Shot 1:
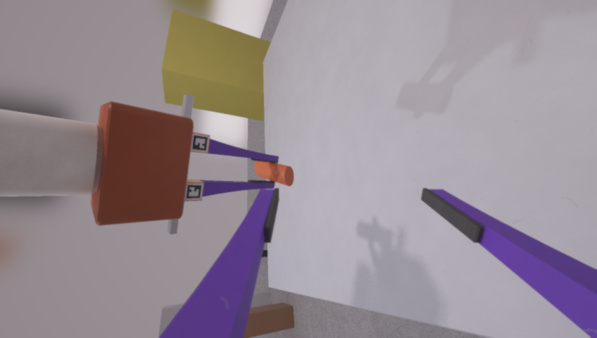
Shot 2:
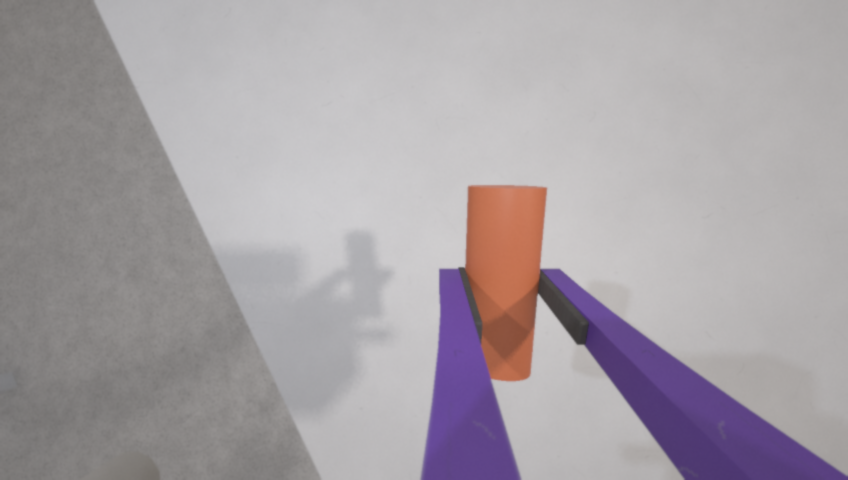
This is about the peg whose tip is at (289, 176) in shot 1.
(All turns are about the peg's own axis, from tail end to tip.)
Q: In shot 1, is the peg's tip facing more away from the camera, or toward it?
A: Toward
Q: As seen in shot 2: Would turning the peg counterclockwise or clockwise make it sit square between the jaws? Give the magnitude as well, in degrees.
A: Counterclockwise, 18 degrees
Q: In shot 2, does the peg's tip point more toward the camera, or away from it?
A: Away
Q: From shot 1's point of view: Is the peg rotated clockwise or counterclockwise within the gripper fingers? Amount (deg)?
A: Counterclockwise, 18 degrees
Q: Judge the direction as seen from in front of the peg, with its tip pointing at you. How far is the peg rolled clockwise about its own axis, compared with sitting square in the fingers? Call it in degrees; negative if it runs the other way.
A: -18
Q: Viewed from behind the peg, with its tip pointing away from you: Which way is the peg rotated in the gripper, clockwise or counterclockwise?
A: Clockwise
